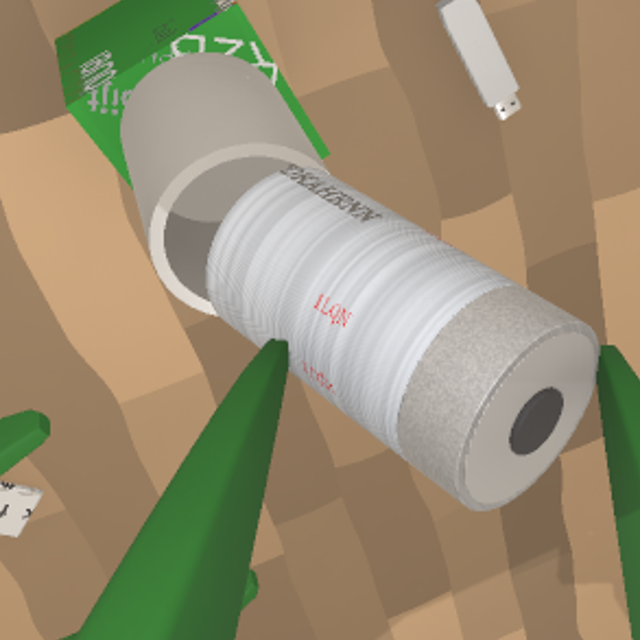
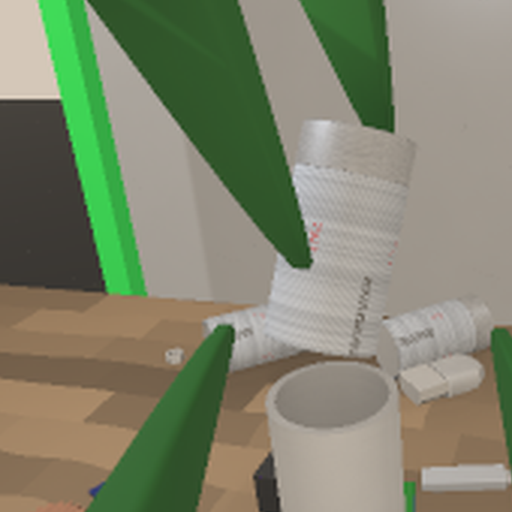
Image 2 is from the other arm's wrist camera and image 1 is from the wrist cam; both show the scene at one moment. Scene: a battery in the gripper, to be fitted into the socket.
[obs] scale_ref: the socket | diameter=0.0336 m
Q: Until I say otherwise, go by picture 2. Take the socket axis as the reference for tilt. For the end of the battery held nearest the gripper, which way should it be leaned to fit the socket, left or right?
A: left
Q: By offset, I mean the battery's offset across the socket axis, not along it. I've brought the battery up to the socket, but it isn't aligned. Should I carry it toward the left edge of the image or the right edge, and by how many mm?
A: The right edge, 2 mm
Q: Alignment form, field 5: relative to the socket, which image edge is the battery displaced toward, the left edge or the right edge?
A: Left edge
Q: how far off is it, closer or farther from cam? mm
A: farther, 5 mm
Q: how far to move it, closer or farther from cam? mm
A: closer, 5 mm
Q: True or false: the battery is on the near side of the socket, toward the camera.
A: False
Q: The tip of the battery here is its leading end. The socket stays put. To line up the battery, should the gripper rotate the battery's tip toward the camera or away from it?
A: Rotate the tip 19° away from the camera.
